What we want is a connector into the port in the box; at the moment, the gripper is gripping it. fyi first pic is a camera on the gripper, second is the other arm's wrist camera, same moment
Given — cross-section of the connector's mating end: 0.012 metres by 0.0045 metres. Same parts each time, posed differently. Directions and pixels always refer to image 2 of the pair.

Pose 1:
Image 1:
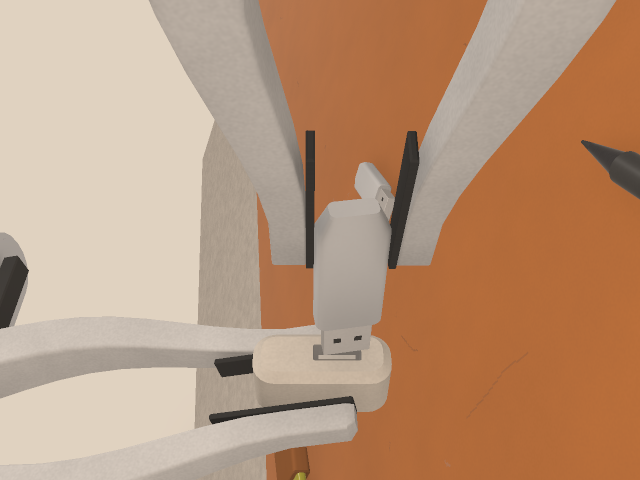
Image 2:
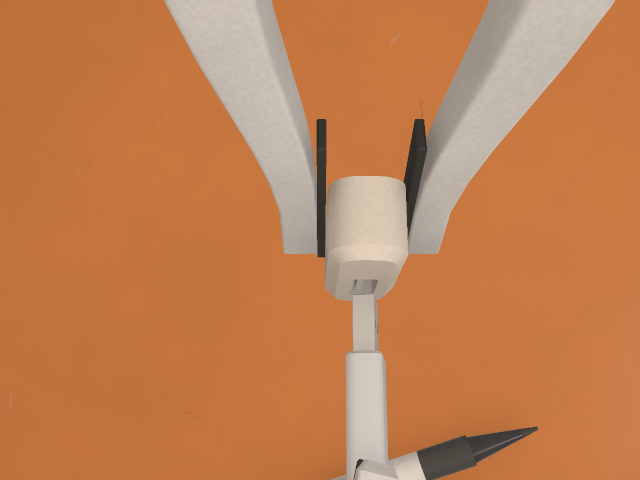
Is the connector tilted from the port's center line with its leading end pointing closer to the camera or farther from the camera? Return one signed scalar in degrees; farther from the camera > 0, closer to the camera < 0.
0
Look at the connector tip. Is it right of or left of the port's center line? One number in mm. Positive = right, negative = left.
0.3
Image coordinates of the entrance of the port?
(363, 287)

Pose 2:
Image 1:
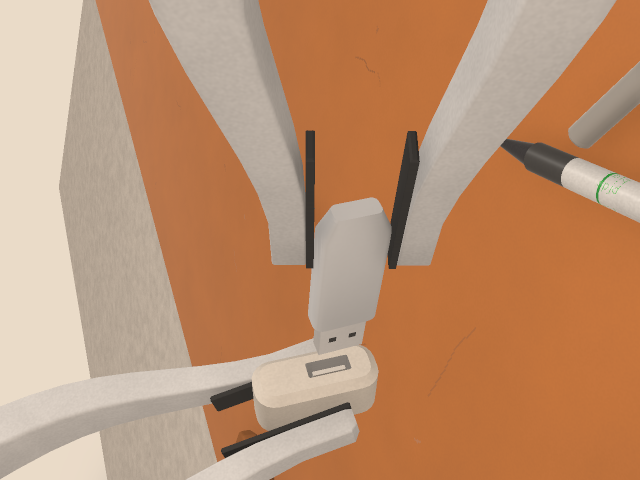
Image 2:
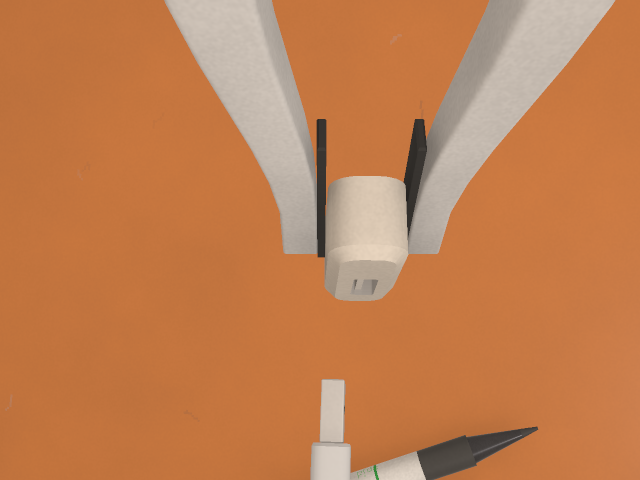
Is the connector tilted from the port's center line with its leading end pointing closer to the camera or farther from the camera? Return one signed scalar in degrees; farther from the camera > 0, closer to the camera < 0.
-2
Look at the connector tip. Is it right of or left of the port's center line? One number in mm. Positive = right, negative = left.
-6.3
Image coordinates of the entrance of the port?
(363, 287)
